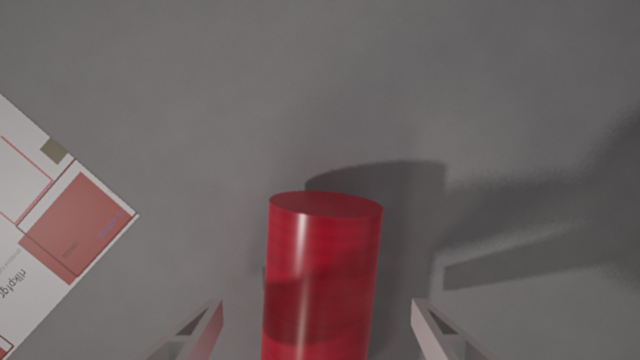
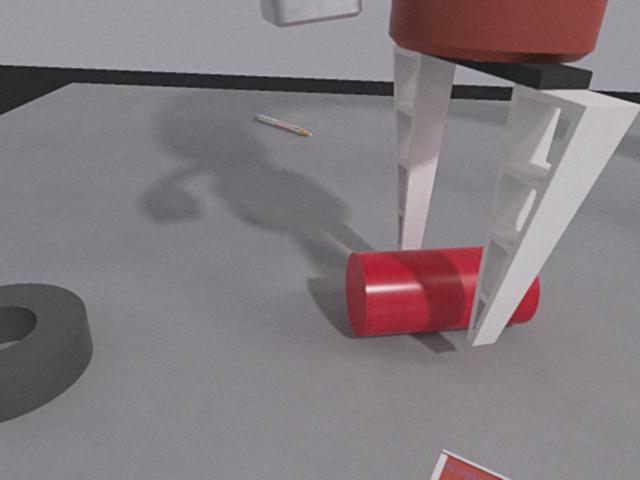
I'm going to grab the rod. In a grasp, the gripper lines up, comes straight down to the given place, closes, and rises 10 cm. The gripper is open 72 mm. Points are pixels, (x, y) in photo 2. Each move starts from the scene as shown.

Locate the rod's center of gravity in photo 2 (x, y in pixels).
(438, 288)

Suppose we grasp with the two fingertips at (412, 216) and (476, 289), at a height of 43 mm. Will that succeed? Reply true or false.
false

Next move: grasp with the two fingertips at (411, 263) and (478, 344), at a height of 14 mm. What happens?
It's held firmly, and lifts cleanly.

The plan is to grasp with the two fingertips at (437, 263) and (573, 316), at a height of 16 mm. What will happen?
It slips out as the fingers close.

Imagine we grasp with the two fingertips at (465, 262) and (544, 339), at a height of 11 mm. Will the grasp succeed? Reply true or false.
true

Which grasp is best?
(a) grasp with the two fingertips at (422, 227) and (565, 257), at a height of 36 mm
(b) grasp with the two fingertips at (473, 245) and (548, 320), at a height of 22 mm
(b)

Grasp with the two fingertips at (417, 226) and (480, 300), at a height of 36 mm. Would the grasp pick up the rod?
No.

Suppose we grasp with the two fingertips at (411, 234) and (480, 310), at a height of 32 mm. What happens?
It slips out of the fingers as they lift.

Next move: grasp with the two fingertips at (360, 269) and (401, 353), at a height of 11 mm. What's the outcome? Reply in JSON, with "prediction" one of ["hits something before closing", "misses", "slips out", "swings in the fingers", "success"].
{"prediction": "success"}

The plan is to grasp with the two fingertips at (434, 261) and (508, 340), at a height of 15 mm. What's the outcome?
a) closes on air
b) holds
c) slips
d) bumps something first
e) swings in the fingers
b

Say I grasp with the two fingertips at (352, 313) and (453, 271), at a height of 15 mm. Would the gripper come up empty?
Yes.
